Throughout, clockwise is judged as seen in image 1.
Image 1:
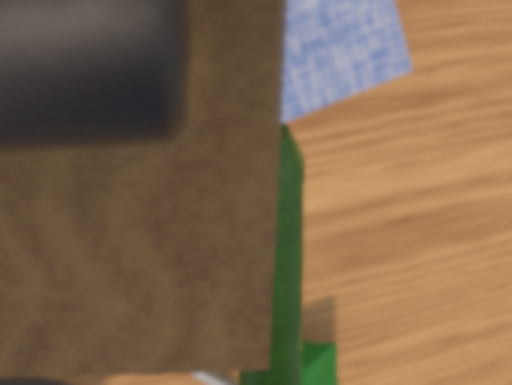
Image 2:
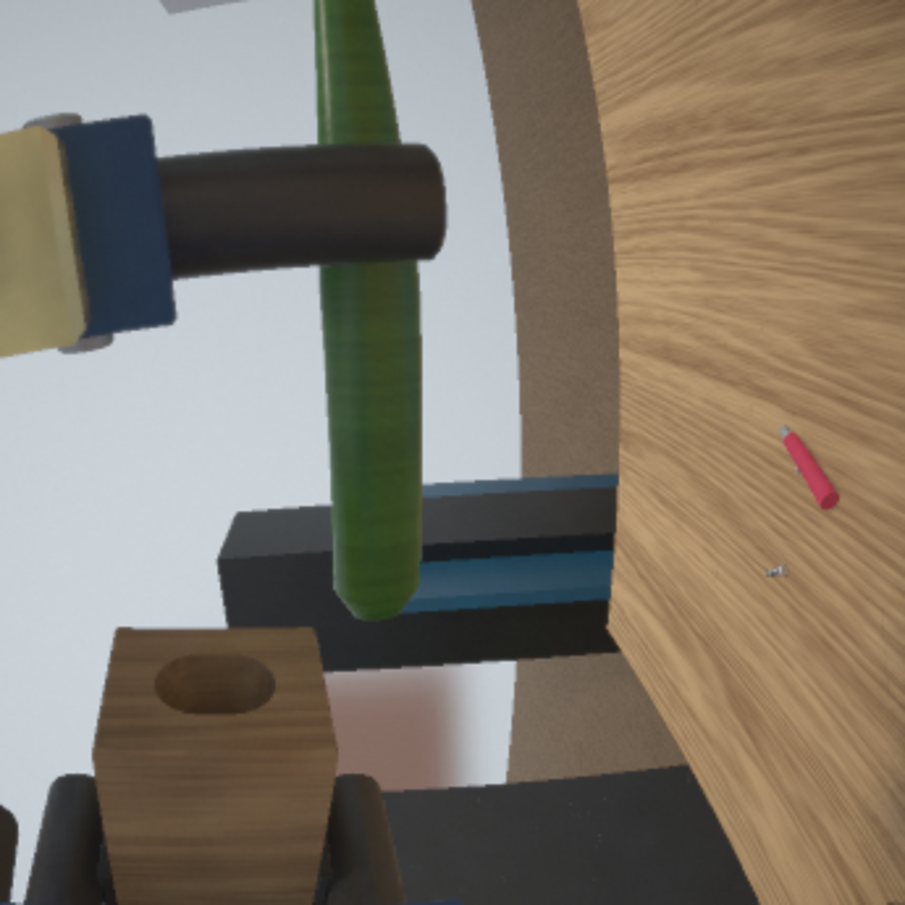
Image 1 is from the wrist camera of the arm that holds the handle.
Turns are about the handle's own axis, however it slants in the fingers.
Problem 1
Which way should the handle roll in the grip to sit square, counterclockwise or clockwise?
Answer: counterclockwise
